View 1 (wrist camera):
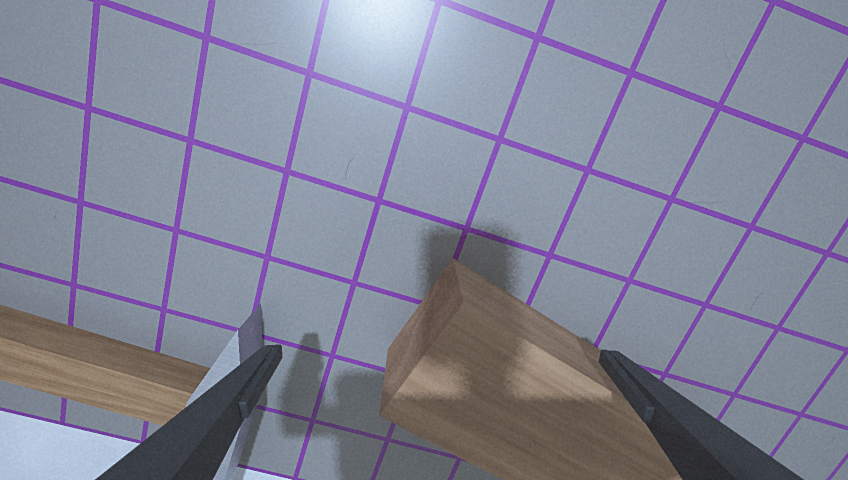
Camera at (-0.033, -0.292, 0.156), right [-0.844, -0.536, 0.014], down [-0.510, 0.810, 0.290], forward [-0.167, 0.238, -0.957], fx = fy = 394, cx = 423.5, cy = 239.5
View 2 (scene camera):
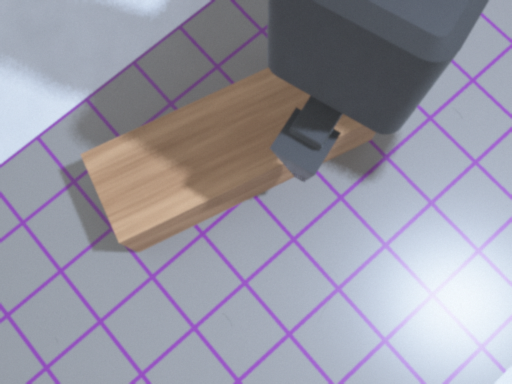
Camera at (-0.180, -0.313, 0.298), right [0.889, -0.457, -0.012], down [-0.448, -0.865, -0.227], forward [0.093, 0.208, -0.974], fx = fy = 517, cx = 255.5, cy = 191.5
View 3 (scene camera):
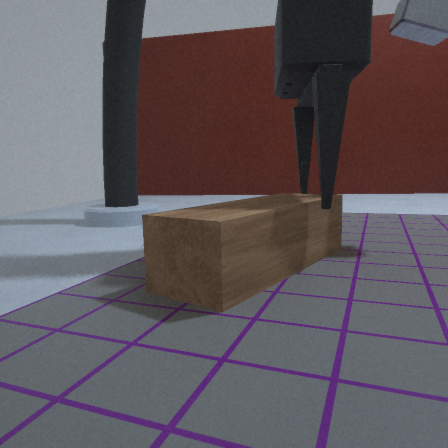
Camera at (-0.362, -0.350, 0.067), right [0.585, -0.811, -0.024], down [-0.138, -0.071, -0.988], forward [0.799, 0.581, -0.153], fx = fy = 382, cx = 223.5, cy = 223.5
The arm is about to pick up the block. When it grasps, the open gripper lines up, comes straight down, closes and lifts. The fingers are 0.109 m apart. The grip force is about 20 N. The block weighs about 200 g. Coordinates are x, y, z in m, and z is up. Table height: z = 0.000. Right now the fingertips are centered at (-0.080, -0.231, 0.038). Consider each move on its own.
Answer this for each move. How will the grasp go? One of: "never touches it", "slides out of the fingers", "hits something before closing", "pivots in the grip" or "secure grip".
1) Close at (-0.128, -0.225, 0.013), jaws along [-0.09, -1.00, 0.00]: secure grip
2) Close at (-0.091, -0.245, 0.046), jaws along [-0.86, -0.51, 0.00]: never touches it
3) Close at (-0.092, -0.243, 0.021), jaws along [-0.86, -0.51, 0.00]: slides out of the fingers
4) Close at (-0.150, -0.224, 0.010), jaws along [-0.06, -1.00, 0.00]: secure grip
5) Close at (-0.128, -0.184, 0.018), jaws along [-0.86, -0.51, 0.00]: hits something before closing
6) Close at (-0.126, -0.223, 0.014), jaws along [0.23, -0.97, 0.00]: secure grip
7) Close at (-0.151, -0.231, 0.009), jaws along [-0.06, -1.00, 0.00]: secure grip
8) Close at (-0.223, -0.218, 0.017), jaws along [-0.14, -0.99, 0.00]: secure grip
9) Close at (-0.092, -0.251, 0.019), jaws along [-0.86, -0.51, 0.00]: slides out of the fingers
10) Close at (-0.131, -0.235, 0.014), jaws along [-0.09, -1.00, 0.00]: secure grip
